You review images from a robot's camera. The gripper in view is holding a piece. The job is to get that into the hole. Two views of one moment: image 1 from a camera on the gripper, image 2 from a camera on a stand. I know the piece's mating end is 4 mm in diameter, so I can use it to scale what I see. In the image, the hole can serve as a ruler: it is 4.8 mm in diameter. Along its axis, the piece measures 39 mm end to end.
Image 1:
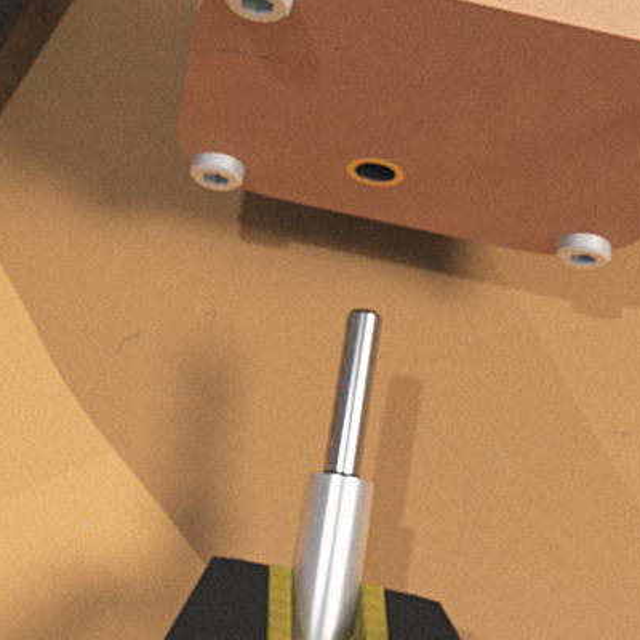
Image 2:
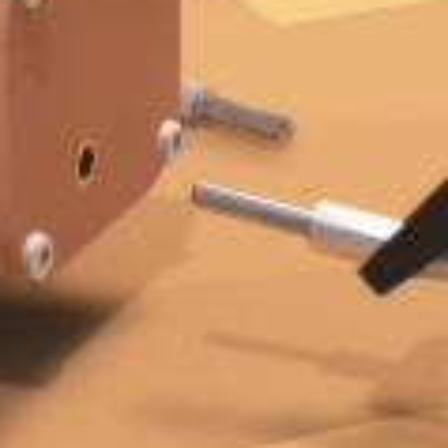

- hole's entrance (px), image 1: (375, 172)
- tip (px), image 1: (365, 312)
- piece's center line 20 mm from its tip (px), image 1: (337, 499)
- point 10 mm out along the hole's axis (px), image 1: (363, 252)
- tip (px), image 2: (194, 192)
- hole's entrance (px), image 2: (86, 162)
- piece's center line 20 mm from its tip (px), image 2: (331, 229)
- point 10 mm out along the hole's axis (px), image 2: (152, 172)
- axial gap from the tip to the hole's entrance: 15.6 mm
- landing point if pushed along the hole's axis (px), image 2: (91, 176)
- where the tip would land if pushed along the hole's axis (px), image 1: (384, 184)
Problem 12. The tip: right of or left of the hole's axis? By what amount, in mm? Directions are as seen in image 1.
1.2 mm right
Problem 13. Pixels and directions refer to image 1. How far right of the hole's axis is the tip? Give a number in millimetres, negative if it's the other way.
+1.2
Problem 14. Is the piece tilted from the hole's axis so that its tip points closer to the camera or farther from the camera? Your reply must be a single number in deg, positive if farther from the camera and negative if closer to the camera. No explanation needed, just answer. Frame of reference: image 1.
-7
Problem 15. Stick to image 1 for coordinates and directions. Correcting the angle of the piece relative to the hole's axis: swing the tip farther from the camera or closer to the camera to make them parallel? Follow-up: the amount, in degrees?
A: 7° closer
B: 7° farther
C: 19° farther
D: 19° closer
B
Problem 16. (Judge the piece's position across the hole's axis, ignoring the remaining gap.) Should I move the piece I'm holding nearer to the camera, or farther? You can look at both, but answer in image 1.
I should move it nearer.
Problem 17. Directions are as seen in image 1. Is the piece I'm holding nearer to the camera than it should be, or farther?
It's farther than it should be.
